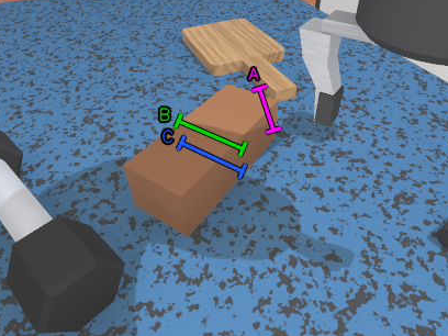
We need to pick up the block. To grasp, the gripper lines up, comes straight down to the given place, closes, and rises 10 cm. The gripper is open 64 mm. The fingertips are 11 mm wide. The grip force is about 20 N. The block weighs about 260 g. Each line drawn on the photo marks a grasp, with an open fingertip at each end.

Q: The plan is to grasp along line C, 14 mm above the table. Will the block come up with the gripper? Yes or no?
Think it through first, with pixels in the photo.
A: Open fingertips: (181, 142) and (242, 171)
Way in: clear.
The fingers overlap it by 29 mm from their tips.
Width at the pads: 52 mm
Once gripped, the pads press on it head-on.
Weight: about 260 g
Center of mass: (210, 150), 1 mm horizontally from the middle of where it's gripped
The pads can hold that.
Answer: Yes
